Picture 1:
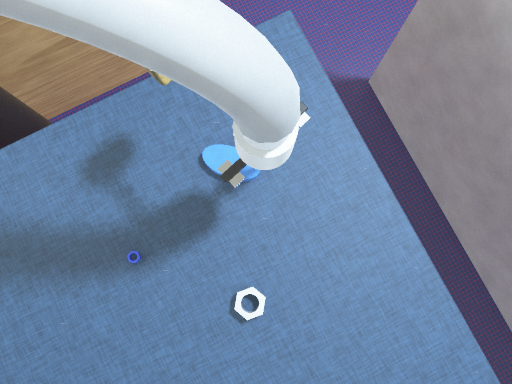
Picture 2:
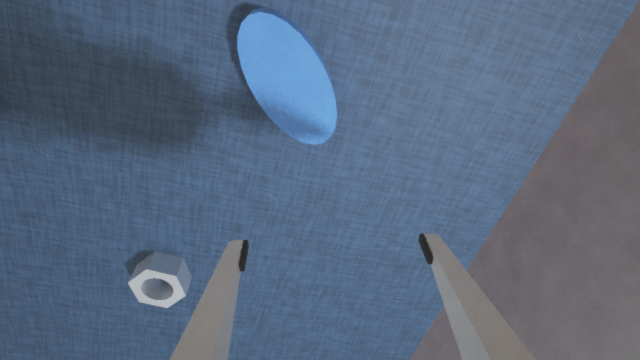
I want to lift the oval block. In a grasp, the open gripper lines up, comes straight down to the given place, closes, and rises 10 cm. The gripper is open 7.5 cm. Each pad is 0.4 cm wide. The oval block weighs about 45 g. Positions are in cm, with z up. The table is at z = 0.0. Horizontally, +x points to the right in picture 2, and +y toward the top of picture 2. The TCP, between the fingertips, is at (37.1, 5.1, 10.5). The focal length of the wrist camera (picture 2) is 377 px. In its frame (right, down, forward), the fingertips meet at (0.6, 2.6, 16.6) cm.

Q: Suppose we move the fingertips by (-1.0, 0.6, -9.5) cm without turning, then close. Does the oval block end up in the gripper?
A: No

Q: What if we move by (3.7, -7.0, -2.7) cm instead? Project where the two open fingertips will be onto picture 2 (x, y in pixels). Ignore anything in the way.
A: (327, 300) and (451, 295)

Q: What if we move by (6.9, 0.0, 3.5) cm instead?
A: (426, 302) and (628, 294)

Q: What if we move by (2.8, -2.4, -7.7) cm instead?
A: (309, 190) and (425, 186)

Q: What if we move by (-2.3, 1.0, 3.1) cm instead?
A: (170, 281) and (382, 273)
